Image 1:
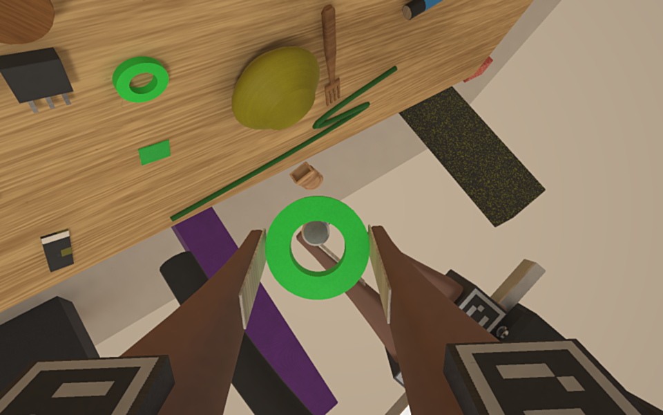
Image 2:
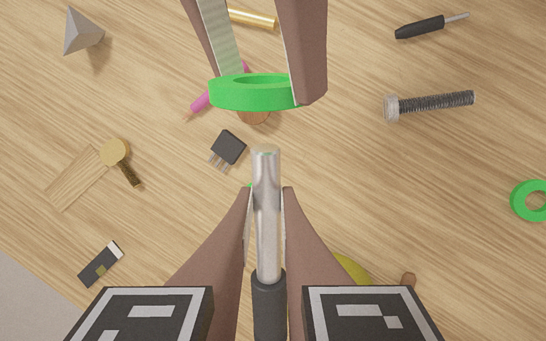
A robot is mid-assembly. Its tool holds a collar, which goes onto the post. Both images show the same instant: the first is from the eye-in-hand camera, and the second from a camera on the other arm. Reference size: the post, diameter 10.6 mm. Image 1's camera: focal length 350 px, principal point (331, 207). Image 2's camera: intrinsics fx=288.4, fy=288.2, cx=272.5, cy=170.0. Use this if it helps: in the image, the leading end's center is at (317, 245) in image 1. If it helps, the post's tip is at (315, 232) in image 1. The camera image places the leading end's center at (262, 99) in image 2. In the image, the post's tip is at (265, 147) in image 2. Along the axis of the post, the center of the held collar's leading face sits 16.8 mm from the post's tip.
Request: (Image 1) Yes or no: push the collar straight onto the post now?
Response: Yes. It's lined up and straight, so slide it straight on.
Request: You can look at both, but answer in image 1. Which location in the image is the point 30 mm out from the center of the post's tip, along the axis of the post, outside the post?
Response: (313, 248)
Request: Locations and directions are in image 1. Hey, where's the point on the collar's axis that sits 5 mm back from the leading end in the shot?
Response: (317, 248)
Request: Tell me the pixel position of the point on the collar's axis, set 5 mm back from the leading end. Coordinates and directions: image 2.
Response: (261, 82)
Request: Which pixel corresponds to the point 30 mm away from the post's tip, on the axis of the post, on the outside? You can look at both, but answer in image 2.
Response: (262, 53)
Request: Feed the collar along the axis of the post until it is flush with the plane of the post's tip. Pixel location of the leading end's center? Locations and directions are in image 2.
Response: (263, 149)
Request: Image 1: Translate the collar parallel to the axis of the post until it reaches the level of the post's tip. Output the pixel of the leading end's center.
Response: (318, 236)
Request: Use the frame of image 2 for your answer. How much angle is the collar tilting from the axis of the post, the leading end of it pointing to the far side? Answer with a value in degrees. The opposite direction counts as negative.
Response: -0.2
